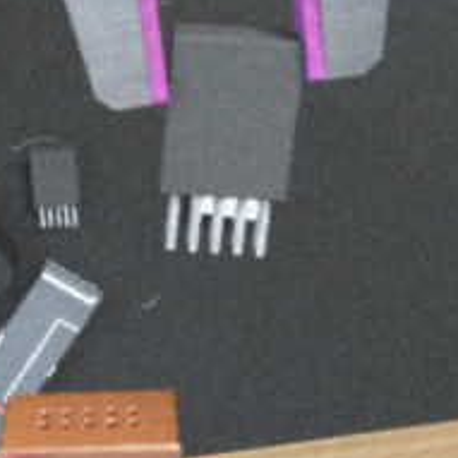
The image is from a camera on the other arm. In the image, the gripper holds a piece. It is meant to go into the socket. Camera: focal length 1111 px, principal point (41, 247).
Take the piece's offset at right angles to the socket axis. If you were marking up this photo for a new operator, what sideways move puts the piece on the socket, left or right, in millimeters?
Left, 15 mm
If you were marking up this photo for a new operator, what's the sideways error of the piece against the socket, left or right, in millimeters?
Right, 15 mm
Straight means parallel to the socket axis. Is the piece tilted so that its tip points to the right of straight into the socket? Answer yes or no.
no
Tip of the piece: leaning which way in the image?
Left
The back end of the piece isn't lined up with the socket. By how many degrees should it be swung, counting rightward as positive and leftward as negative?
-6.6°
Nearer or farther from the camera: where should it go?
nearer
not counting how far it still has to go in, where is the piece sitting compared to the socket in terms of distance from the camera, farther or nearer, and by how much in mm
farther, 11 mm
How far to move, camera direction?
11 mm toward the camera.
